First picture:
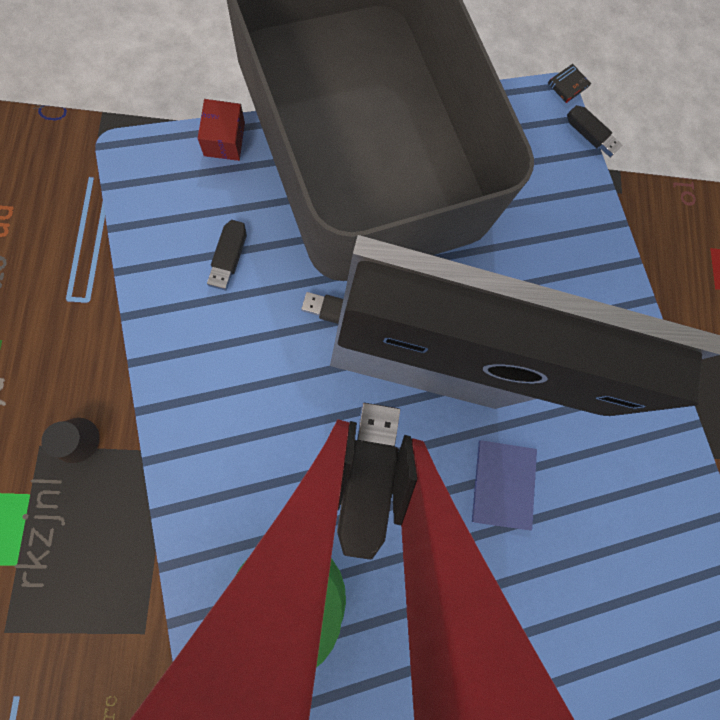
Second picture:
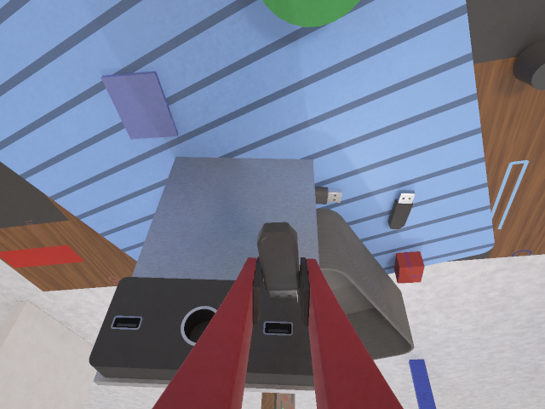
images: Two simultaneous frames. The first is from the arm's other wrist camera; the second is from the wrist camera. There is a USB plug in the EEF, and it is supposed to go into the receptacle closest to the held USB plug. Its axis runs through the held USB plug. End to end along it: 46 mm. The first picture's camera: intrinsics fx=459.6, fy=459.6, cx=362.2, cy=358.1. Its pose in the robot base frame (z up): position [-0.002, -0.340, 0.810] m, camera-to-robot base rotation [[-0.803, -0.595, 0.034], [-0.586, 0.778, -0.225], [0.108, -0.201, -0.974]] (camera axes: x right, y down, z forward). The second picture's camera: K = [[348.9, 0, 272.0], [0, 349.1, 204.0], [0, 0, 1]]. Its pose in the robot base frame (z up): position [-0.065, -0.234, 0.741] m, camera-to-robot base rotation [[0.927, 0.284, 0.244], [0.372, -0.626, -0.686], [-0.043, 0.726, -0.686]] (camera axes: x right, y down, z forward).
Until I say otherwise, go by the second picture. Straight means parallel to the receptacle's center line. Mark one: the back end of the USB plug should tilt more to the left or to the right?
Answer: right

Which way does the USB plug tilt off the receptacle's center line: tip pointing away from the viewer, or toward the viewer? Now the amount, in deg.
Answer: 3.9° toward

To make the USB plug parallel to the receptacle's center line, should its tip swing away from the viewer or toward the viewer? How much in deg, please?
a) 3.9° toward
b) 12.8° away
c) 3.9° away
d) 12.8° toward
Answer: c

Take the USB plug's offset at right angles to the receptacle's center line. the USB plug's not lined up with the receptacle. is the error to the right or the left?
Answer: to the right

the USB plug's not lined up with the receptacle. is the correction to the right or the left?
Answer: to the left

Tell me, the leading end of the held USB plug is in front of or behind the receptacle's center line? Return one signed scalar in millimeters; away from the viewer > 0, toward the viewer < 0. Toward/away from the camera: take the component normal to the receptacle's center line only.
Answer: +4.7

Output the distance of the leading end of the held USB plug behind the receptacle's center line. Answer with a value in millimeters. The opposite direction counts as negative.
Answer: +4.7

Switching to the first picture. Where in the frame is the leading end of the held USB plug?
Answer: (381, 405)

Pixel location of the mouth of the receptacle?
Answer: (405, 345)

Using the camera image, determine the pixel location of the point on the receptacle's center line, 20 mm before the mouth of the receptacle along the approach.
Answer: (391, 405)

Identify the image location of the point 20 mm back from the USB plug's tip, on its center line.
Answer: (371, 468)

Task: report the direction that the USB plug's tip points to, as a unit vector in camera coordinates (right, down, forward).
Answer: [0.16, -0.98, 0.15]

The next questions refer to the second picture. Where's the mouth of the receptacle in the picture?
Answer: (278, 328)

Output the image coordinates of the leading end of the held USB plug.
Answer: (284, 298)

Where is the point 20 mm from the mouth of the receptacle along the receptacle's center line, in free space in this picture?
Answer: (278, 308)

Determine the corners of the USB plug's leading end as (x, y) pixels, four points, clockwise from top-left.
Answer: (271, 294), (297, 294), (298, 303), (270, 303)

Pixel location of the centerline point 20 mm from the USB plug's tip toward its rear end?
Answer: (281, 271)

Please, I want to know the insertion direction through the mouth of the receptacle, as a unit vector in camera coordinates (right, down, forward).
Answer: [0.01, 0.69, 0.73]

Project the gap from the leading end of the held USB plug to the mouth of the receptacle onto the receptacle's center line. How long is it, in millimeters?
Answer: 20.2 mm

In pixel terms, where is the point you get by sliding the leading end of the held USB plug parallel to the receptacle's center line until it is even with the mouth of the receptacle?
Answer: (283, 319)

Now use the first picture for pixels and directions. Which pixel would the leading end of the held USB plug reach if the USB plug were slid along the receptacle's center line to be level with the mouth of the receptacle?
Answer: (395, 346)
